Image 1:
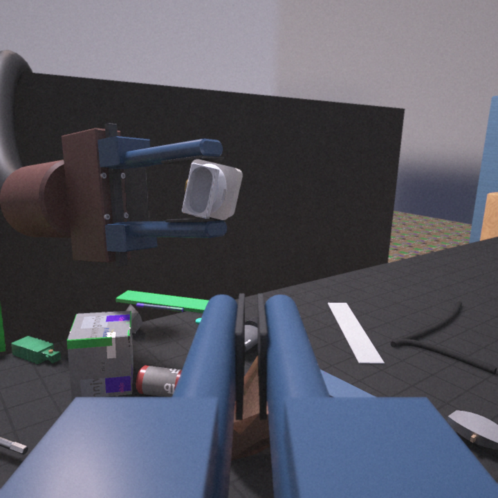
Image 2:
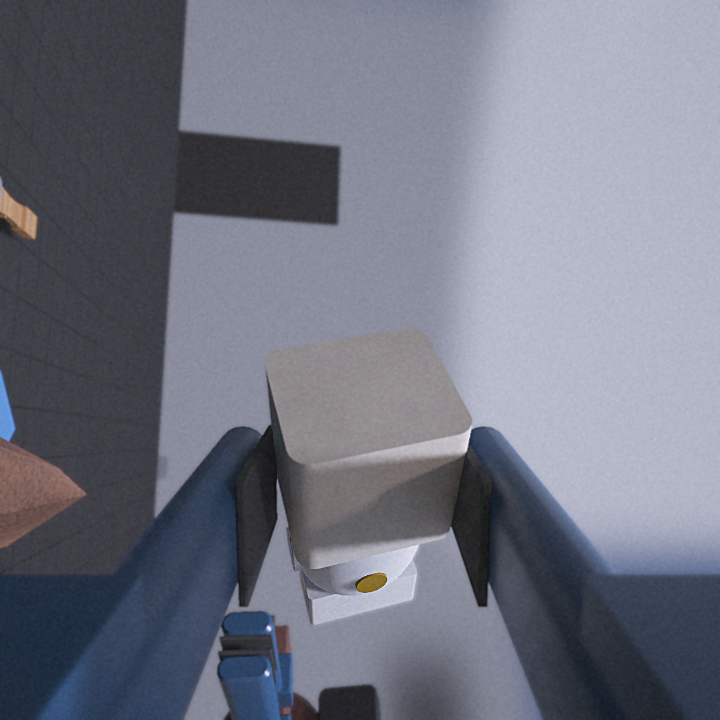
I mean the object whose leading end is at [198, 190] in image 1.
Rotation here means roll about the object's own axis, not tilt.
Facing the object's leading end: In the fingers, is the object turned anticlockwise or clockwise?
Clockwise
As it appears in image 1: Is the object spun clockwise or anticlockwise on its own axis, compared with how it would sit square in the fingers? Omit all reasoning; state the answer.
Clockwise
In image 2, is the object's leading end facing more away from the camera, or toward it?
Away
